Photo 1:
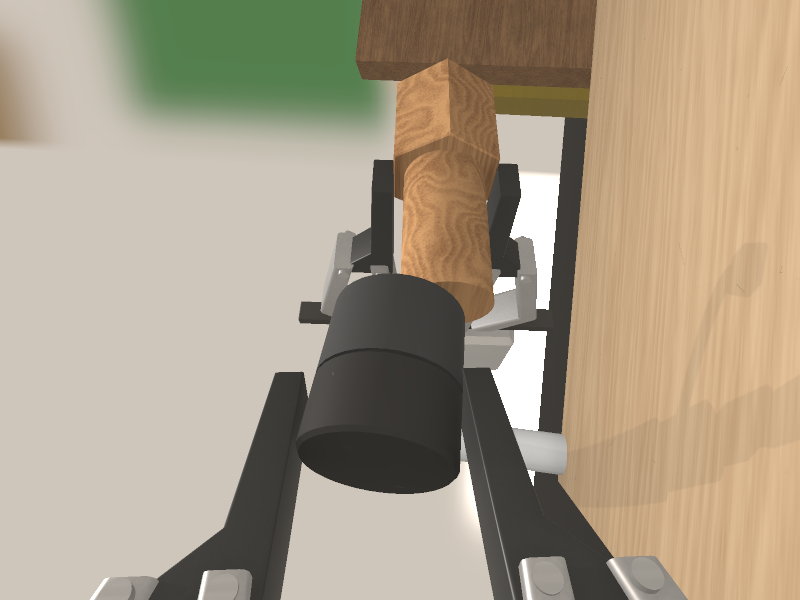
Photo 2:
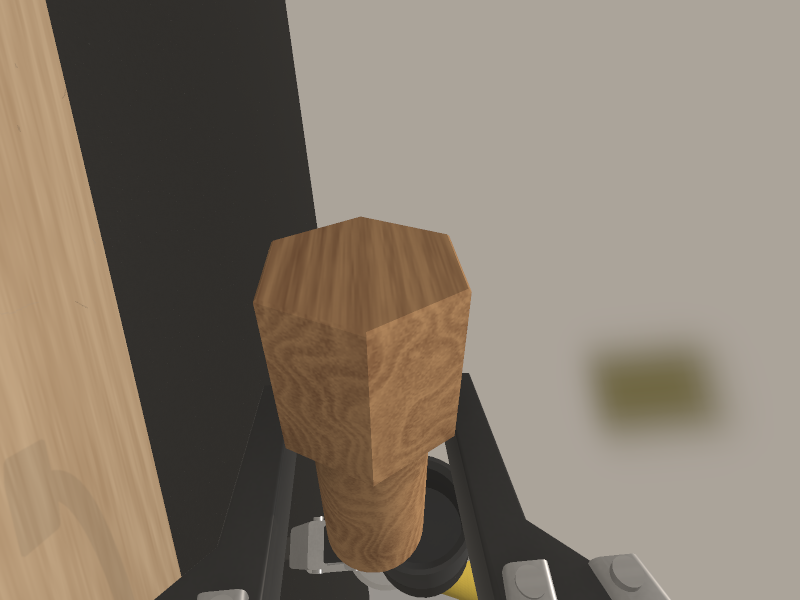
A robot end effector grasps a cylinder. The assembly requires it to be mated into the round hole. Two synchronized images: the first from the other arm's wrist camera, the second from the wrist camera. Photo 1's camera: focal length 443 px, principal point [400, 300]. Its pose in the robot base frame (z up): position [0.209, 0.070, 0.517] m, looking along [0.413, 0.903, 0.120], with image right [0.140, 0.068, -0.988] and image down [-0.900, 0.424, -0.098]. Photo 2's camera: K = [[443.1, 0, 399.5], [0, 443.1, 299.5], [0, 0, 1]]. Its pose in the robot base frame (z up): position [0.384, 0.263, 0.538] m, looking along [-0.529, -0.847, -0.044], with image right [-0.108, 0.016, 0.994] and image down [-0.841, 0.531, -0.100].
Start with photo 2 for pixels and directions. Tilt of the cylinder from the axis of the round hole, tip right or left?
left
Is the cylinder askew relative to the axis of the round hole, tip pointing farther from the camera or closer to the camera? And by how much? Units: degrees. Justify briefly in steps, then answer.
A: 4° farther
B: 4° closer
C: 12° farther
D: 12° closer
Tip at [375, 521]
50 mm back along its center line: [369, 402]
If it were straight, that would be at [348, 449]
The difference has a component of 43.2 px farther from the camera
At about 4.29 px/mm, that's 43.2 / 4.29 = 10.1 mm
Its tail end leans asin(10.1 / 50) = 12° that way, so its tip points closer to the camera
Answer: D
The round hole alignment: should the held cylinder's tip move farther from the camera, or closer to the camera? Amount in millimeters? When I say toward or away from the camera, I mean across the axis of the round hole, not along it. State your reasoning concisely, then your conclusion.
Photo 2: tip at [375, 521], round hole at [418, 510]
Photo 1: tip at [446, 305], round hole at [399, 319]
Let g be the gap along the axis, d the offset away from photo 2's camera, and s the offset to the right in photo 2
s ≈ -13.3 mm
In photo 2 it looks -1.5 mm out along the axis: 0.28 g + 0.95 d + 0.15 s = -1.5
In photo 1 it looks 6.2 mm out along the axis: 0.79 g + 0.61 d + 0.05 s = 6.2
Solving: g = 10.7 mm, d = -2.6 mm
Answer: farther, 2.6 mm
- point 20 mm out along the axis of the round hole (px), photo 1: [407, 267]
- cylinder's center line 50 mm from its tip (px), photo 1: [443, 177]
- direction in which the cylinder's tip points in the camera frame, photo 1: [-0.03, 0.88, -0.47]
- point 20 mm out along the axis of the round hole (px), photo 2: [415, 487]
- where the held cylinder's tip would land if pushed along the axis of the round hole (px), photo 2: [379, 531]
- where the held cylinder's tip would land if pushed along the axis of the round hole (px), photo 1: [444, 335]
